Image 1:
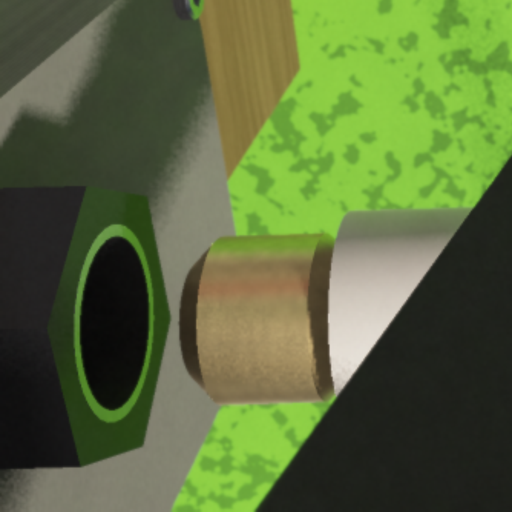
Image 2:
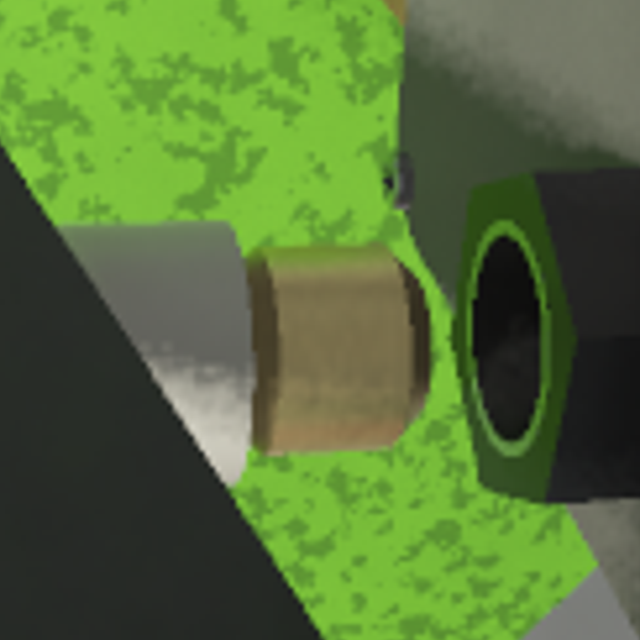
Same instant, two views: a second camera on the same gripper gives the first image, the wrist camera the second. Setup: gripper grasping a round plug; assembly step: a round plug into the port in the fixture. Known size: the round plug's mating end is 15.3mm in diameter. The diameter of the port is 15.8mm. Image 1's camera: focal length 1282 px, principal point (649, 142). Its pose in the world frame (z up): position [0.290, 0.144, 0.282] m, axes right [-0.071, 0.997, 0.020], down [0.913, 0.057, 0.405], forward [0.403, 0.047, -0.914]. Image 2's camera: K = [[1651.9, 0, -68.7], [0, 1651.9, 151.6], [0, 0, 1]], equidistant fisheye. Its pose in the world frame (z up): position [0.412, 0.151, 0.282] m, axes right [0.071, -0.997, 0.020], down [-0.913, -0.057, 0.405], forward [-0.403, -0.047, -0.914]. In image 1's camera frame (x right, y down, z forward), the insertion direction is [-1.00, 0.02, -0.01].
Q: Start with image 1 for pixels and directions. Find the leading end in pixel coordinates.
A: (199, 320)

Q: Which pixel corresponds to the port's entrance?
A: (116, 322)

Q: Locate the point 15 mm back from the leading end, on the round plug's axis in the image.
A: (364, 315)

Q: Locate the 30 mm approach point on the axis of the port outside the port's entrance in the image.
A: (444, 313)

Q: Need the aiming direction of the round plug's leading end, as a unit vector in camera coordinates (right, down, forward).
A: [-1.00, 0.03, -0.02]

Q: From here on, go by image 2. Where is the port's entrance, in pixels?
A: (506, 338)

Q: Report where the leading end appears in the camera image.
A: (411, 344)

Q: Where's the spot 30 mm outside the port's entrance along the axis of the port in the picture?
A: (113, 356)

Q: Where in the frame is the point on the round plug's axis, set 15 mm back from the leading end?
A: (214, 353)

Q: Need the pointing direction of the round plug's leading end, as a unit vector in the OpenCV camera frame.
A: [1.00, -0.02, 0.00]

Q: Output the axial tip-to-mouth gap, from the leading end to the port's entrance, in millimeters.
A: 7.6 mm

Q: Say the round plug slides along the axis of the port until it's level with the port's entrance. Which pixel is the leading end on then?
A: (507, 339)

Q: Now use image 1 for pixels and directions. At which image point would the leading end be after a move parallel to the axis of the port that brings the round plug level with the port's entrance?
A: (115, 323)

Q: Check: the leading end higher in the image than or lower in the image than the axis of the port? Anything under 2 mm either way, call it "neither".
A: neither

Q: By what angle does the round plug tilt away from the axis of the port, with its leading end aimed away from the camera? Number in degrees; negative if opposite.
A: 0

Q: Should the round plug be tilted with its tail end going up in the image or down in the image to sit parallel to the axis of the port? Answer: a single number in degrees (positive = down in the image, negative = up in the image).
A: 0
